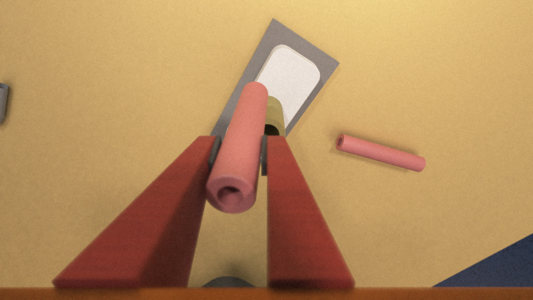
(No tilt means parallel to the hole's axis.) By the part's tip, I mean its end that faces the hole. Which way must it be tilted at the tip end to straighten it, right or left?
left
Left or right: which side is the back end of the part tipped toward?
Left
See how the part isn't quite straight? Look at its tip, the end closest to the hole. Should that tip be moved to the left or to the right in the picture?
Left
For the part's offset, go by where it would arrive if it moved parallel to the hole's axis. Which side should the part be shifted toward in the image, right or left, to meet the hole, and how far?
Right, 7.3 mm
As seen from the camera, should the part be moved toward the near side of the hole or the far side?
far
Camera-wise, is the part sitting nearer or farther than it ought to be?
nearer
